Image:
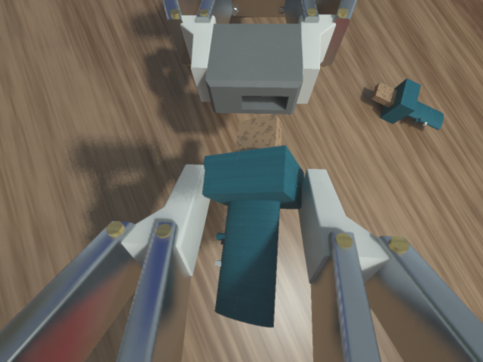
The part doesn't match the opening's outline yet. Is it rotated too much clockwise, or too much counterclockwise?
It's rotated too much counterclockwise.

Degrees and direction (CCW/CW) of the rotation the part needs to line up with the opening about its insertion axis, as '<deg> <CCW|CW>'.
25 CW

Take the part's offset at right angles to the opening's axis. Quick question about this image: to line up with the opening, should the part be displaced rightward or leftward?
It should be displaced rightward.

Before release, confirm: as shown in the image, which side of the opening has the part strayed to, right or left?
Left

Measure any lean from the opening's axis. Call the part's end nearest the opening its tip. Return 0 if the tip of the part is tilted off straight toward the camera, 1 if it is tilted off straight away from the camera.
0

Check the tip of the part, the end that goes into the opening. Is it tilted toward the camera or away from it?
Toward the camera

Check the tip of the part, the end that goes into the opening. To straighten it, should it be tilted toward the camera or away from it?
Away from it

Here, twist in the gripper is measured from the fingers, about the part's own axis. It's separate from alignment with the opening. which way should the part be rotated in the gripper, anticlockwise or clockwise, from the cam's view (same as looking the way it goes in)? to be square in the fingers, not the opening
clockwise

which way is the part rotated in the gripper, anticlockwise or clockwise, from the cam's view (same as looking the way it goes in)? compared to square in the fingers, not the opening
anticlockwise

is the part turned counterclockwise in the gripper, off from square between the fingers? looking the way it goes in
yes

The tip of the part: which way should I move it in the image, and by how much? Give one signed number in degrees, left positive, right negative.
3°
